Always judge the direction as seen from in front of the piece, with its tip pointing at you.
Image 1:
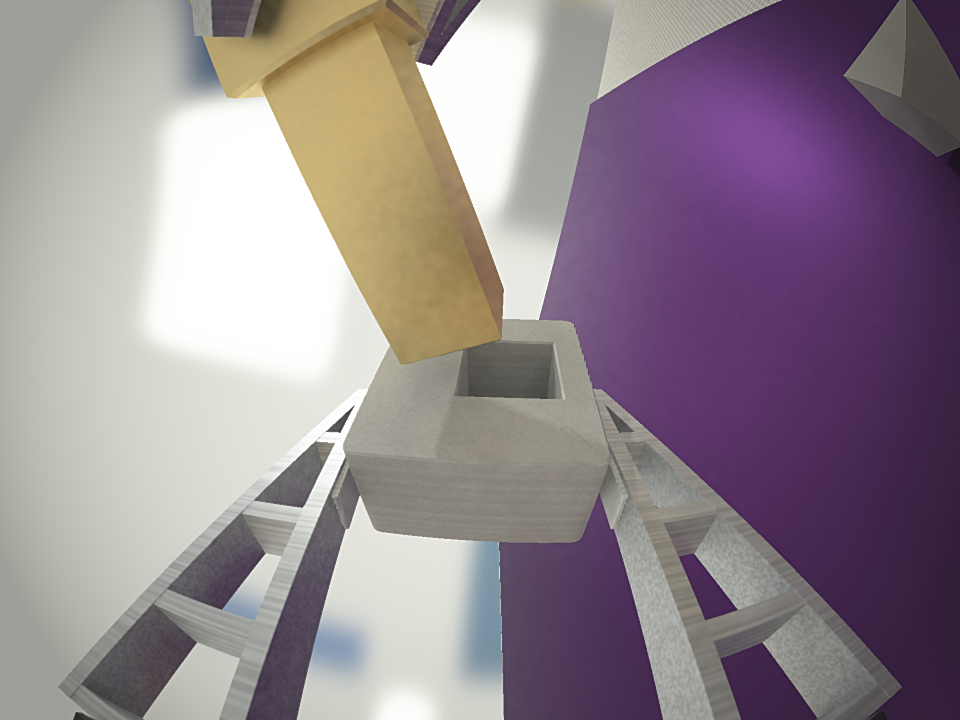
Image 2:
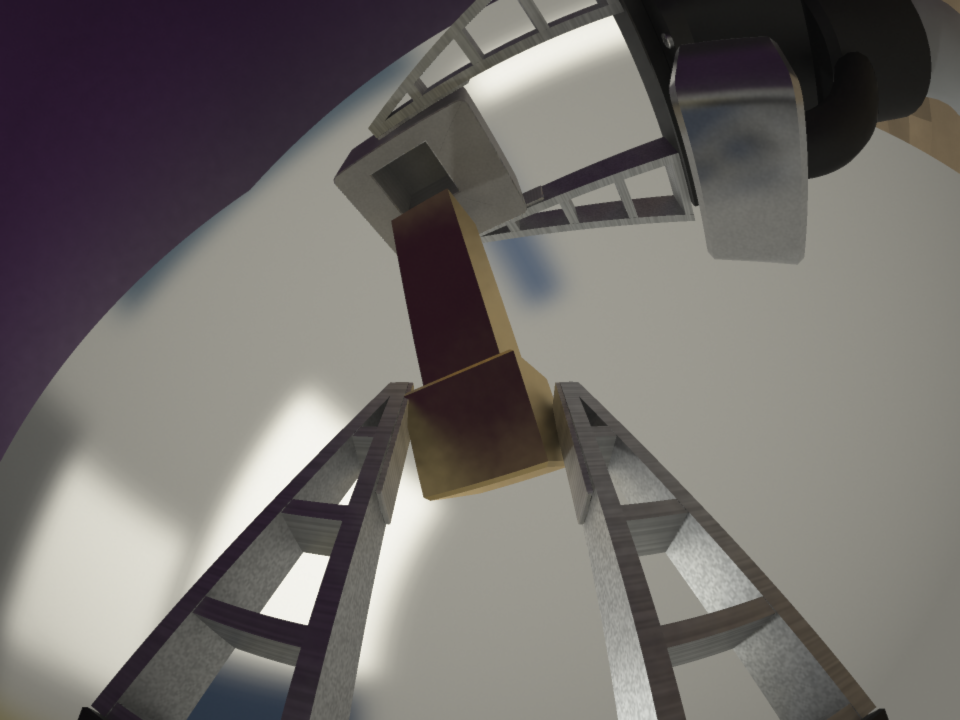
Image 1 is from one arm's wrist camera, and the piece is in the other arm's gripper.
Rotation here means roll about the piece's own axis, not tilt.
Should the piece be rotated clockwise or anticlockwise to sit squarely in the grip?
Anticlockwise

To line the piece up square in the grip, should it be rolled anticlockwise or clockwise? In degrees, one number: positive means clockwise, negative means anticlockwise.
-24.0

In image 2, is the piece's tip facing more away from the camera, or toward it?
Away
